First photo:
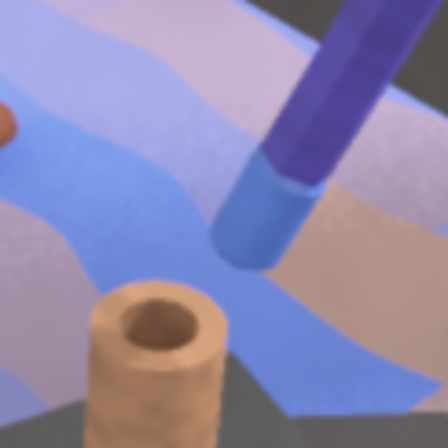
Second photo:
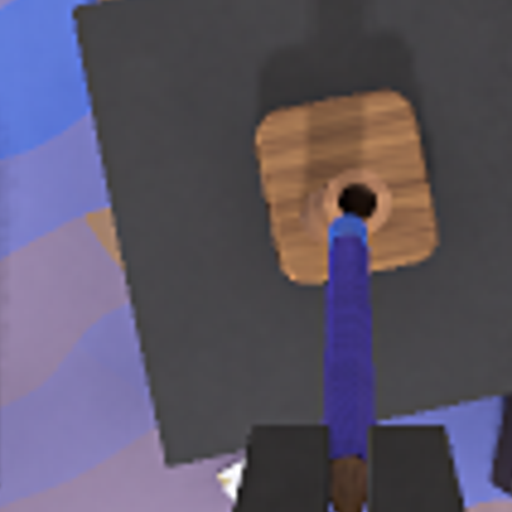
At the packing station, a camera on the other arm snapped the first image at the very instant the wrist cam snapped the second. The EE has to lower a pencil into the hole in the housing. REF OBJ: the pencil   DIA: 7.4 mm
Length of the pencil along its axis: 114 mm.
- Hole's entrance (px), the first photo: [159, 324]
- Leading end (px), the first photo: [239, 251]
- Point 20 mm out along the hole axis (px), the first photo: [171, 159]
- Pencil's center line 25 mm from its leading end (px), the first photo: [367, 45]
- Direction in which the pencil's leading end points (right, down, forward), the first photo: [-0.41, 0.72, 0.56]
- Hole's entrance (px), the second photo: [357, 202]
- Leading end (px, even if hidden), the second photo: [348, 231]
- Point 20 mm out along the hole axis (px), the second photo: [371, 195]
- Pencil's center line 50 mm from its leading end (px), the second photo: [348, 330]
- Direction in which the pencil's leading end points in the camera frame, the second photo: [-0.01, -0.45, 0.89]
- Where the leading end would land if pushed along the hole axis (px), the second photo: [342, 233]
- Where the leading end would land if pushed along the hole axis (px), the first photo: [230, 335]
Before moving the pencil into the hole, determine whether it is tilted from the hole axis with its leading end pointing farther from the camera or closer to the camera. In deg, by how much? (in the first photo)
Closer, 1.8°
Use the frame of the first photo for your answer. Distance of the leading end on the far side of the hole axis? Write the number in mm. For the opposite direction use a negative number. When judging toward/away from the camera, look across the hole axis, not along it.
-0.6
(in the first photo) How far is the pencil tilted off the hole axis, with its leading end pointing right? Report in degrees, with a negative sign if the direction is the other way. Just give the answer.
-21.2
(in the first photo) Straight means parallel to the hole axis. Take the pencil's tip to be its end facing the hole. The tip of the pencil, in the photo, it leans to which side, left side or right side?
left
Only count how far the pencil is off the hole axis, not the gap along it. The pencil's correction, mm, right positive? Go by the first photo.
-7.0 mm
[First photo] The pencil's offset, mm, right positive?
7.0 mm
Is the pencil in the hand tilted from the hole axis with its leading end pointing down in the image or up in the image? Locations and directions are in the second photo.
Up
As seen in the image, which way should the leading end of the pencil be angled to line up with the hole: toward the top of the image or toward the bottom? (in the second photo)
bottom
